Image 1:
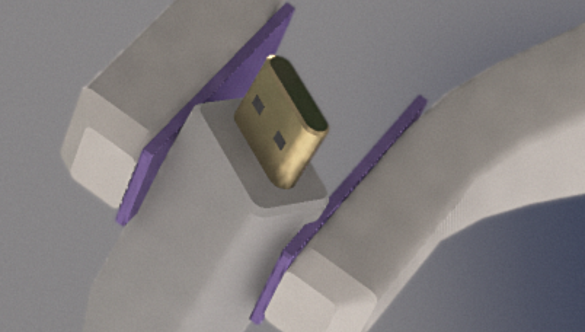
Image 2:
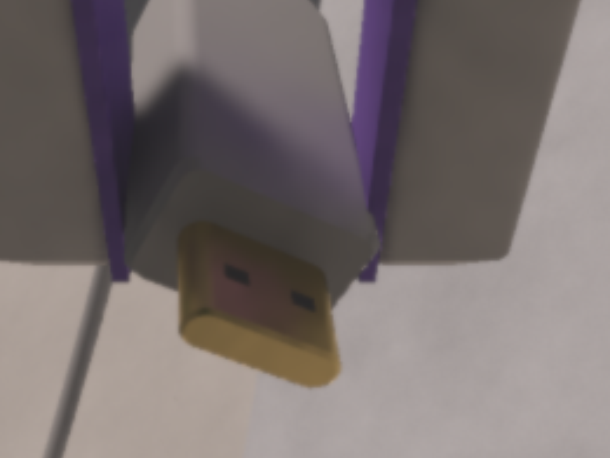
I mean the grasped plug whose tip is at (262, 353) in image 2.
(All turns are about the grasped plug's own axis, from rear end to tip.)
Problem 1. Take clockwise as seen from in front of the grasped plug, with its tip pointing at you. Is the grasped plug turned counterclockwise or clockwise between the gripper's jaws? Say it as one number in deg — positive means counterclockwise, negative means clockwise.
-29
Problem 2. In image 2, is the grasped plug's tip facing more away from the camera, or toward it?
Toward
